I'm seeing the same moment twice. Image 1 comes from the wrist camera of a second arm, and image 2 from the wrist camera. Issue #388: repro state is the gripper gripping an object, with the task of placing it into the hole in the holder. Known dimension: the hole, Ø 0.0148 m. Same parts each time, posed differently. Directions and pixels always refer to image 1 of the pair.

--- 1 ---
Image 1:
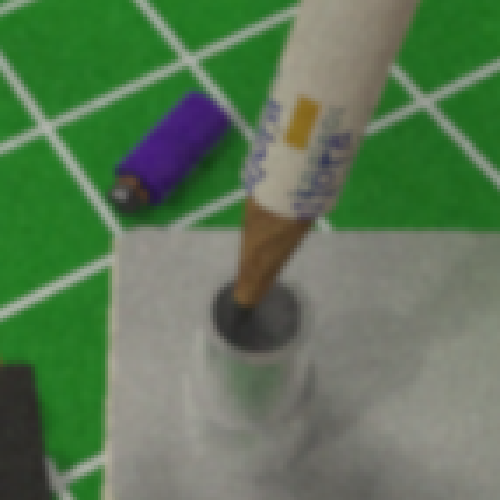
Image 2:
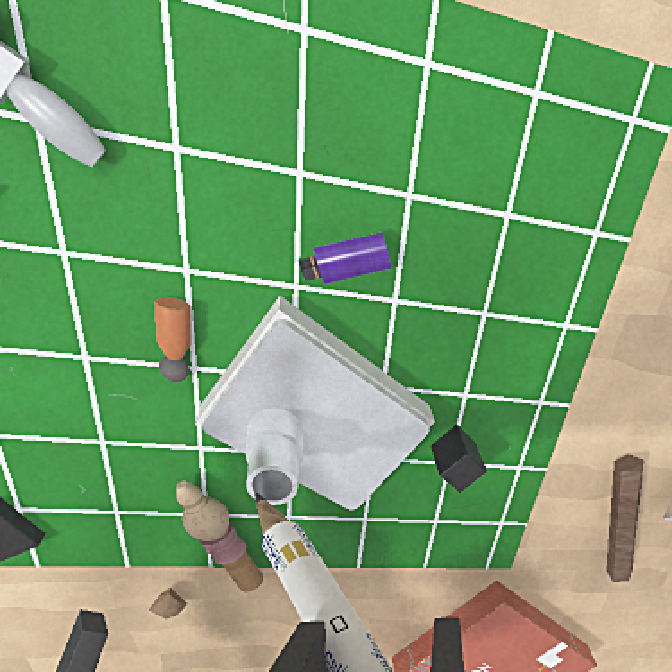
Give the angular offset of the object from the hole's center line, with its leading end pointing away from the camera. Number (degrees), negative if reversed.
-17
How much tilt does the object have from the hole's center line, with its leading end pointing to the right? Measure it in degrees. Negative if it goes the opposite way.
-12
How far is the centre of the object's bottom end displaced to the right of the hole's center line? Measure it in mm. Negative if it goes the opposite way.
-3.2

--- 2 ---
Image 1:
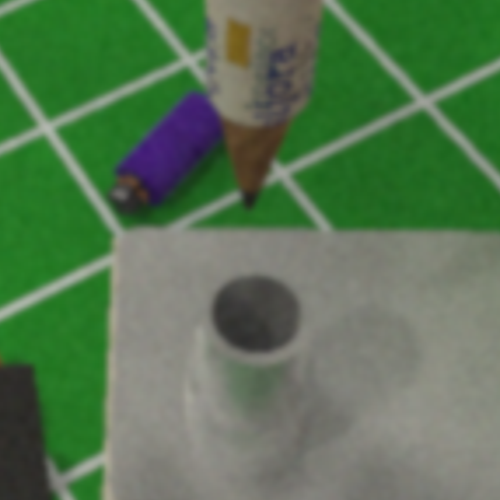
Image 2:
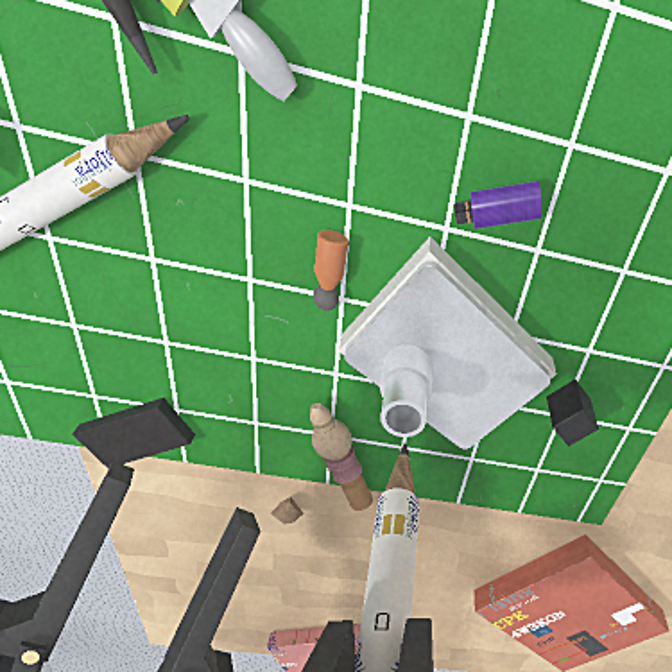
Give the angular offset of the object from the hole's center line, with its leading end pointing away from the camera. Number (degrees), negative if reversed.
+1
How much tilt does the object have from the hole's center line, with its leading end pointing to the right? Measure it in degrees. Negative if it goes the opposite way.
0
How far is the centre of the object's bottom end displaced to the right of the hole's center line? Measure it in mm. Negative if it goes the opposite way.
-2.6

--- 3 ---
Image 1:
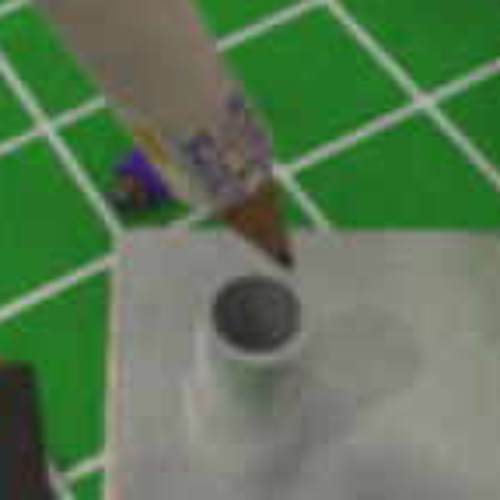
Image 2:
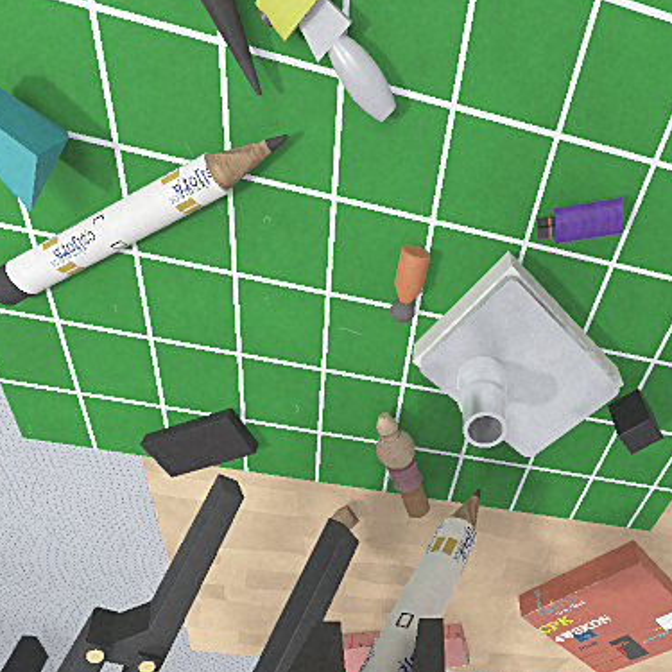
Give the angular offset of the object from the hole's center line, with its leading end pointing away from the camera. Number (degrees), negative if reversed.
+7
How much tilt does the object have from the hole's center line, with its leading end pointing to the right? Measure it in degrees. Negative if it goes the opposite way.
+20
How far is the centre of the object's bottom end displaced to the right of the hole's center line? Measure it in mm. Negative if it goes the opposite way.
+4.3
